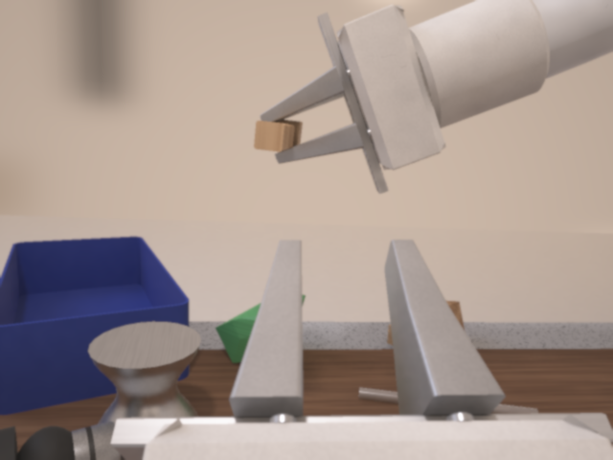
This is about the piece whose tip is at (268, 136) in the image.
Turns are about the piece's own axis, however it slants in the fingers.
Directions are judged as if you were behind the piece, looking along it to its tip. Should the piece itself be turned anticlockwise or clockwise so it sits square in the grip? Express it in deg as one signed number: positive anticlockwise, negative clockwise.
-27
